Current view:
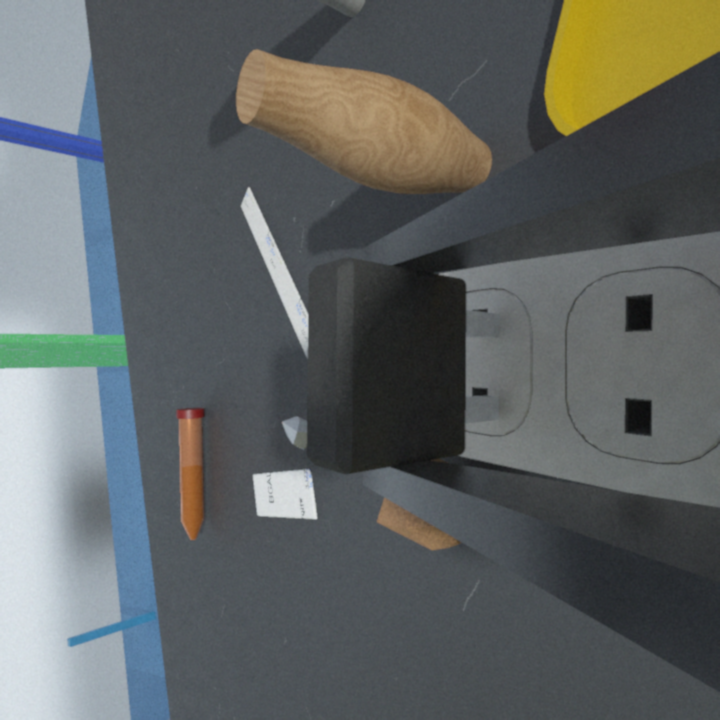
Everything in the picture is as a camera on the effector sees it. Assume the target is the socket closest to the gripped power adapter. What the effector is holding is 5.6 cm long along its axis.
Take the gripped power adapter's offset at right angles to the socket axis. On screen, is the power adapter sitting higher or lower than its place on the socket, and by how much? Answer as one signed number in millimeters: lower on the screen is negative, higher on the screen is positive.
-1.4 mm

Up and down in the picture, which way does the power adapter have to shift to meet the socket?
Up

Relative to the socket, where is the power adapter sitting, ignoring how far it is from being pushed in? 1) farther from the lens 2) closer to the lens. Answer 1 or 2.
2

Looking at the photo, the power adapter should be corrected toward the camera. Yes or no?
No

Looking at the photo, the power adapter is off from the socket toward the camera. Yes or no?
Yes

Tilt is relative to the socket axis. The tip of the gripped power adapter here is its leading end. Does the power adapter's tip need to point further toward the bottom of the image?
No
